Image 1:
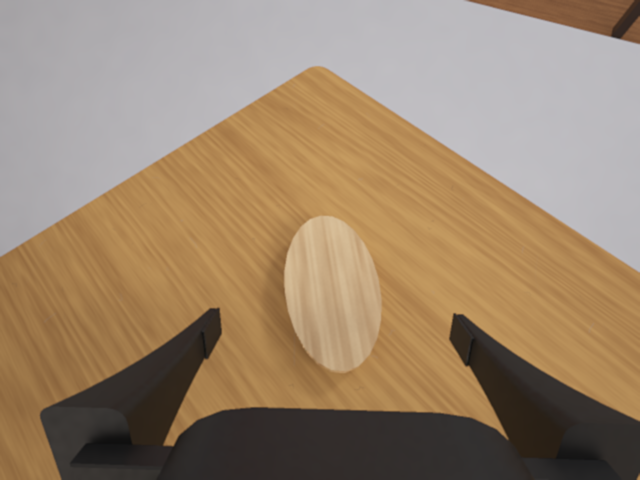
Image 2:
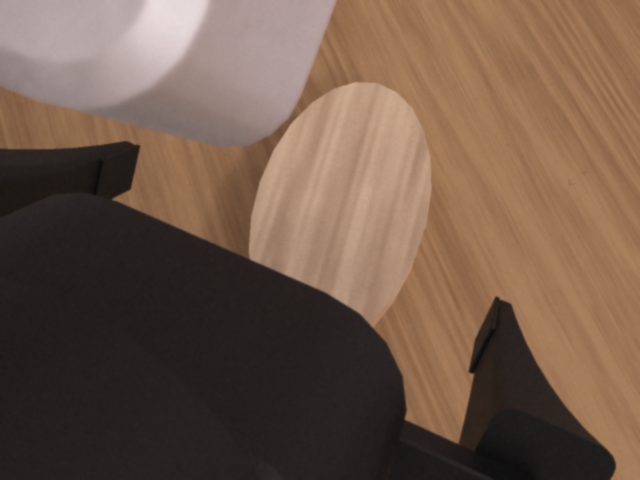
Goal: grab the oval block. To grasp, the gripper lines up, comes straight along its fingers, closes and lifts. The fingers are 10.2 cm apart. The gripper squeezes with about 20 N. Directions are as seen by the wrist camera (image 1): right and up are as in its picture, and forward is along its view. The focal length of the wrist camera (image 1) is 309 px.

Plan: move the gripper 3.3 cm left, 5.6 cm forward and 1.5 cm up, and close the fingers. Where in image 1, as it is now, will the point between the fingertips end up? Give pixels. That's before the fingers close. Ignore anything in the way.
(277, 274)

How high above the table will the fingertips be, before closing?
0.8 cm

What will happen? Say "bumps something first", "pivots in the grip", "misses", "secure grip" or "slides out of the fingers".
bumps something first

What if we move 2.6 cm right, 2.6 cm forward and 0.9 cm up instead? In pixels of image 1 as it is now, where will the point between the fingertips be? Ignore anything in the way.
(381, 292)

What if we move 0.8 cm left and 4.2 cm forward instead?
(318, 303)
